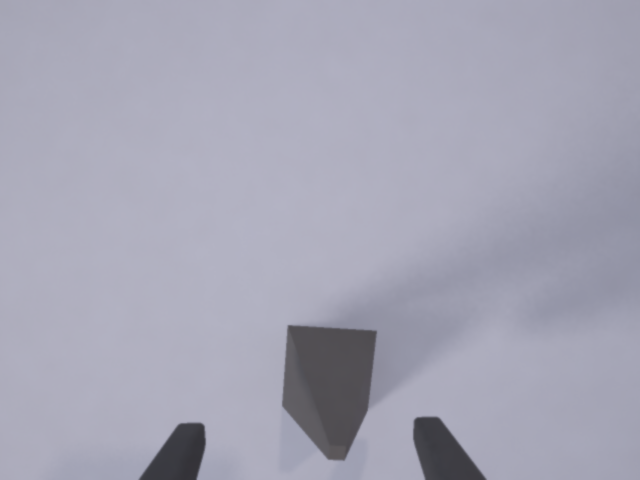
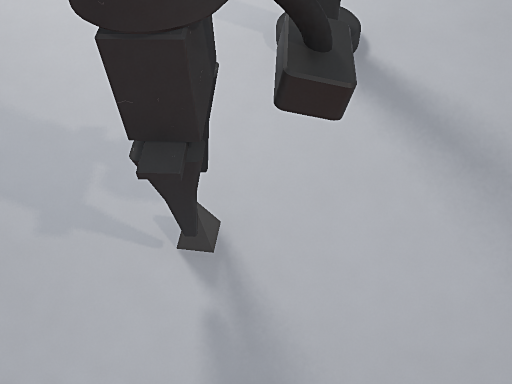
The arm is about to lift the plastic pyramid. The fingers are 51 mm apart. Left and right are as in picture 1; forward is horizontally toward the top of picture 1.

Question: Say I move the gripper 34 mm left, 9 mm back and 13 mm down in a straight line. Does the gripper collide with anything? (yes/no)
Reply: yes
